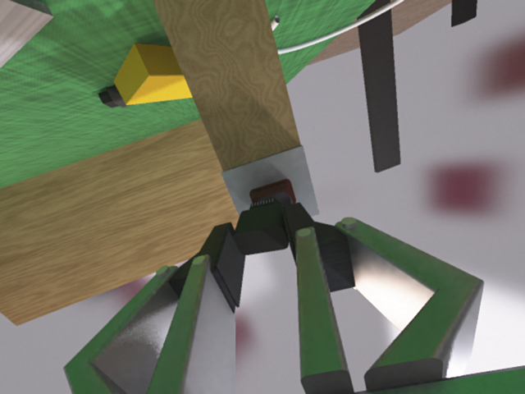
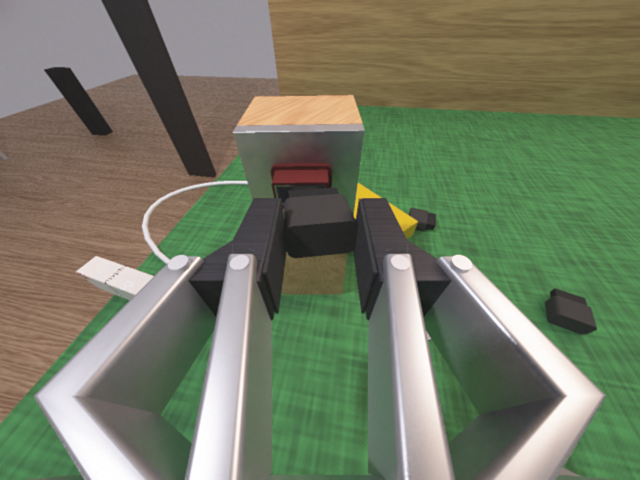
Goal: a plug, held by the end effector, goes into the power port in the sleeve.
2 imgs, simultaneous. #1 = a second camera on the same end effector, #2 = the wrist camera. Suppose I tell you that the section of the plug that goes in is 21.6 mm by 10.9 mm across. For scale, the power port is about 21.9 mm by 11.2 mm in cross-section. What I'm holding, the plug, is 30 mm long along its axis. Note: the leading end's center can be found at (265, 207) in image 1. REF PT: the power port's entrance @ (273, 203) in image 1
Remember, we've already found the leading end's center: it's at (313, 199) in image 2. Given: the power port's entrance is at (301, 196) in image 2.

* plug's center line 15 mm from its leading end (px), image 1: (263, 222)
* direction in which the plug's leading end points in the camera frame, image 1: [0.09, -0.51, 0.86]
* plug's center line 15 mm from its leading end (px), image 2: (317, 217)
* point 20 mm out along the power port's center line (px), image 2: (298, 226)
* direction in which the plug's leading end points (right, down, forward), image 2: [-0.13, -0.64, 0.76]
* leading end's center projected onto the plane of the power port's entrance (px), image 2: (313, 196)
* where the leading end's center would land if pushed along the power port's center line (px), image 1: (265, 206)
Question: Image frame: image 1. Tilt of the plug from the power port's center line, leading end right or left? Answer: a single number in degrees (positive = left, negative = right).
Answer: -5.8
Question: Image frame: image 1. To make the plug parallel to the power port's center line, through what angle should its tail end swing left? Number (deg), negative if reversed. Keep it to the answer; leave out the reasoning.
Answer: -5.8
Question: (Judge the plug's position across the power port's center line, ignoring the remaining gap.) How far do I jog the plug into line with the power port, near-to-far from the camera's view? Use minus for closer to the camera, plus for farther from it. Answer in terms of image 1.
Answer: -1.3 mm
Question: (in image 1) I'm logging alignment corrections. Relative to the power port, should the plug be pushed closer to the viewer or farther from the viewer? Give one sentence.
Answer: It should be pushed closer to the viewer.
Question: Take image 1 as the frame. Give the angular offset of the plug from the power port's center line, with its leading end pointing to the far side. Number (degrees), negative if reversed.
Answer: -9.1
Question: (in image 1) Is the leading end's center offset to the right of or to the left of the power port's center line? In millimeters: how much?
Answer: 5.6 mm left
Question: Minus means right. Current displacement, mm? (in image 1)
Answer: 5.6 mm
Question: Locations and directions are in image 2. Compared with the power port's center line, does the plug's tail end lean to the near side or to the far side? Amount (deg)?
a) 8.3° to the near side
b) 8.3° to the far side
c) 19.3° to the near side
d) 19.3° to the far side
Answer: a
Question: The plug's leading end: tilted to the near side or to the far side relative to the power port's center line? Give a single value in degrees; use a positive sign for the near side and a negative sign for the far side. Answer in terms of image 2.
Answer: -8.3
